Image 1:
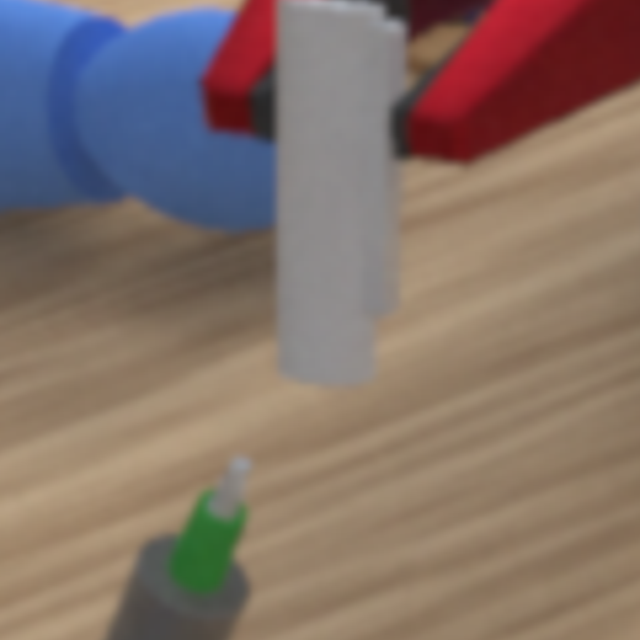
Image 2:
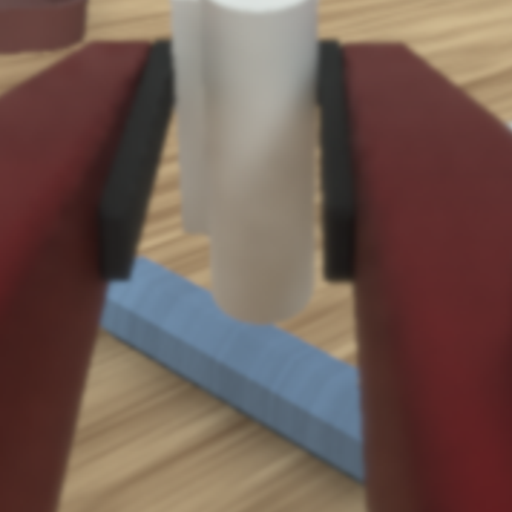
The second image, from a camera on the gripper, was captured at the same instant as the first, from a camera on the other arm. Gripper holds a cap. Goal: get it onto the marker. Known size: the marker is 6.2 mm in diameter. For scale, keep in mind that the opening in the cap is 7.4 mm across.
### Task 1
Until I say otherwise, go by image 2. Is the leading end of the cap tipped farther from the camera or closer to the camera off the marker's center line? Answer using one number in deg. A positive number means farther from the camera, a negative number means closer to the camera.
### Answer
25.5
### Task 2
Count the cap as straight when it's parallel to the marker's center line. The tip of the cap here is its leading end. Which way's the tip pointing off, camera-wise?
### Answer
Away from the camera.
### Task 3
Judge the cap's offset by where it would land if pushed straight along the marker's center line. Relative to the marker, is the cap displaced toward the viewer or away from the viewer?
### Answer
Toward the viewer
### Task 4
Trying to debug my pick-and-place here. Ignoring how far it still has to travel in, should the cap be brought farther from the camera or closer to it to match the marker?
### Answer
Farther
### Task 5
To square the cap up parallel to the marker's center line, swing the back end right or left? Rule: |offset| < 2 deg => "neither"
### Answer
Left
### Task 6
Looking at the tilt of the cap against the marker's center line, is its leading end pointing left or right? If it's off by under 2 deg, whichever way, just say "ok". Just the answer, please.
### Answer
Left
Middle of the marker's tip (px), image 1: x=242, y=463
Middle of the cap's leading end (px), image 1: x=326, y=376
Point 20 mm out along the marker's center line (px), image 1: x=304, y=318
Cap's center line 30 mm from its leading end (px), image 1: x=330, y=60
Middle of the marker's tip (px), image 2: x=364, y=377
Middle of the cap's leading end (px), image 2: x=262, y=287
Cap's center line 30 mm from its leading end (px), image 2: x=259, y=28
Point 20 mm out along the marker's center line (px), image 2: x=269, y=209
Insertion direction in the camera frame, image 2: [0.46, 0.86, 0.20]
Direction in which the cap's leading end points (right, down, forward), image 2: [0.00, 0.86, 0.51]
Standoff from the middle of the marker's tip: 14 mm
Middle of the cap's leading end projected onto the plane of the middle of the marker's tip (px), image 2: x=330, y=404
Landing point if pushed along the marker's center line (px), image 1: x=282, y=474
